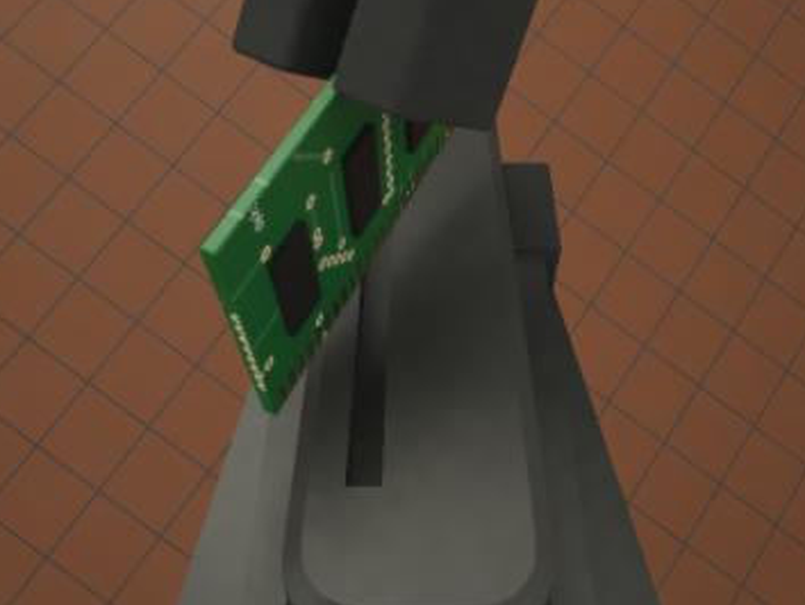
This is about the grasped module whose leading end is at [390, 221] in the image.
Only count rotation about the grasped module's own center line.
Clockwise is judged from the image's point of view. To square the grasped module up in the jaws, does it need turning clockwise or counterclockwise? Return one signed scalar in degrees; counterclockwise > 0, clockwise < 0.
-10
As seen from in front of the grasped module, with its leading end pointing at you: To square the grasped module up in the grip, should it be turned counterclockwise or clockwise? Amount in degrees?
counterclockwise, 10°
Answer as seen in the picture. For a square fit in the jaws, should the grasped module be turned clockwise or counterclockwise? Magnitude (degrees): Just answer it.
clockwise, 10°
